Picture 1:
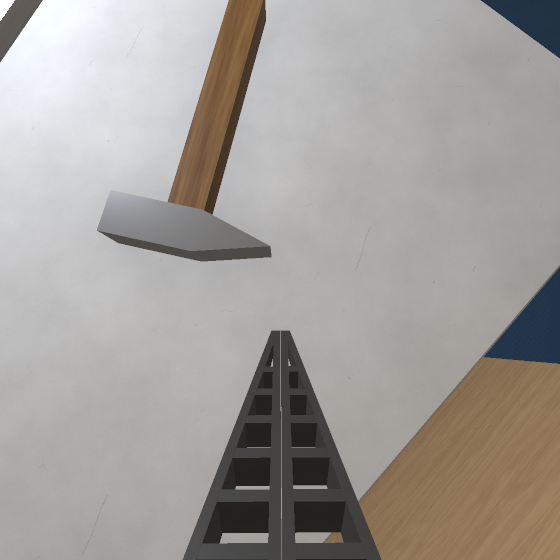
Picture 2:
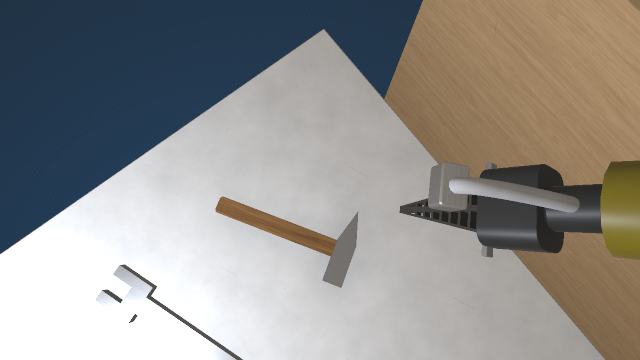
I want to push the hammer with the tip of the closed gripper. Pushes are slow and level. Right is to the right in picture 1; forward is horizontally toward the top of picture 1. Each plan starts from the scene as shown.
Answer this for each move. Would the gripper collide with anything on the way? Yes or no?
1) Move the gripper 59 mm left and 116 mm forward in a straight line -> No
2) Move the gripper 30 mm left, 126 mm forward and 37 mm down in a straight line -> No
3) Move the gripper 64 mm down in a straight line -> Yes
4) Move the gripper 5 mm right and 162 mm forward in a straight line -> No
